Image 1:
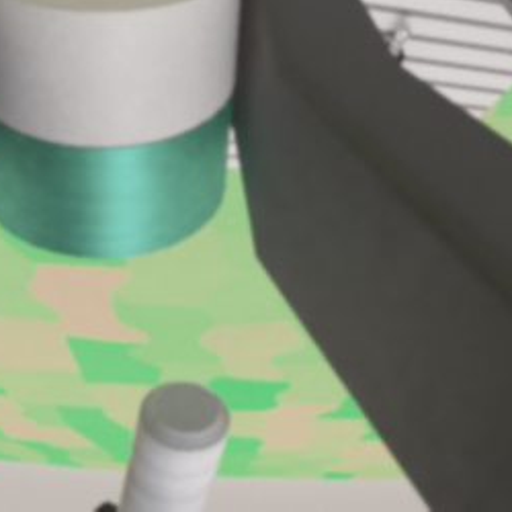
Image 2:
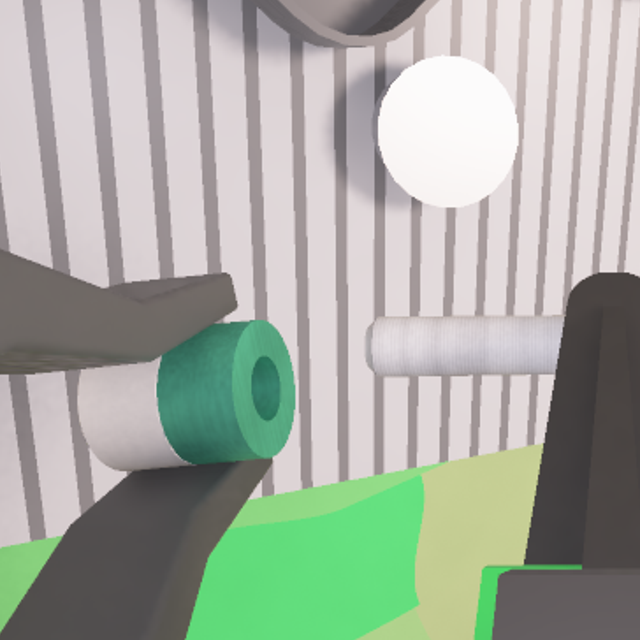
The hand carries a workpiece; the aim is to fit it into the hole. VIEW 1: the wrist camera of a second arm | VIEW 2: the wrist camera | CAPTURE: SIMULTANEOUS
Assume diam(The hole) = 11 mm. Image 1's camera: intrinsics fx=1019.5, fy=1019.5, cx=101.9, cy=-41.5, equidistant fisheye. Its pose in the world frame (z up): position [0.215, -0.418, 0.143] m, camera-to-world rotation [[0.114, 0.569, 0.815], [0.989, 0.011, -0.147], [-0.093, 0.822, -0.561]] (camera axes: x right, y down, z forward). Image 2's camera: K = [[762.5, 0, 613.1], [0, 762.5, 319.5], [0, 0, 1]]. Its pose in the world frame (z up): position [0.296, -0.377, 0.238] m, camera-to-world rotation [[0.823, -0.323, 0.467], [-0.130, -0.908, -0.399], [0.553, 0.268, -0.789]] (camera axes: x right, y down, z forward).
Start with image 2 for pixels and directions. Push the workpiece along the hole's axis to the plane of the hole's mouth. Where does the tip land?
[228, 359]

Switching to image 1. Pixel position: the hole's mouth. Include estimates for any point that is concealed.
[102, 178]

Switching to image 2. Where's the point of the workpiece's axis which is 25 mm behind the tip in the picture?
[533, 344]

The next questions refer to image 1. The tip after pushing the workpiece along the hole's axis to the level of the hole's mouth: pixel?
[199, 246]

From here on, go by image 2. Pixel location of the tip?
[369, 346]

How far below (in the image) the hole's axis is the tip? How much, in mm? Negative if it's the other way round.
-5.1

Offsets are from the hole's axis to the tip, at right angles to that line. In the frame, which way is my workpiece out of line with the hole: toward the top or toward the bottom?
top

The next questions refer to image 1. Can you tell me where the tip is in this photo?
[187, 407]

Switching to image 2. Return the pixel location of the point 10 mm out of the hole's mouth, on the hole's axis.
[325, 382]

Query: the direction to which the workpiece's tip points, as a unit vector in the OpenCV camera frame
[-1.00, 0.01, -0.08]

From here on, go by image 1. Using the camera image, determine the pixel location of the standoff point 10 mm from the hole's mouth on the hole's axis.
[102, 257]

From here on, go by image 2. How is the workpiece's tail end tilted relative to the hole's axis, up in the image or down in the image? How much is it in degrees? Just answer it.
down, 5°

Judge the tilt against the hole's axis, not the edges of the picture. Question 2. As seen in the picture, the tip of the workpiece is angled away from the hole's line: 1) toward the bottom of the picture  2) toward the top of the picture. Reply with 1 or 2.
2

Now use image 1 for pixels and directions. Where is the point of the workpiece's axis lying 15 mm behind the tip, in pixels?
[165, 487]

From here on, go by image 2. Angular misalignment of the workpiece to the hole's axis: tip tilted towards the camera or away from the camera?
towards

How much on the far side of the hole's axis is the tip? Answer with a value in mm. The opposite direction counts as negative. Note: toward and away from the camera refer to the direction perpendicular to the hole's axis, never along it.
-12.1

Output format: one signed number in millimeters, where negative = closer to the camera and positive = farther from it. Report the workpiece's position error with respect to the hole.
-12.1

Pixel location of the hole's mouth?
[266, 388]
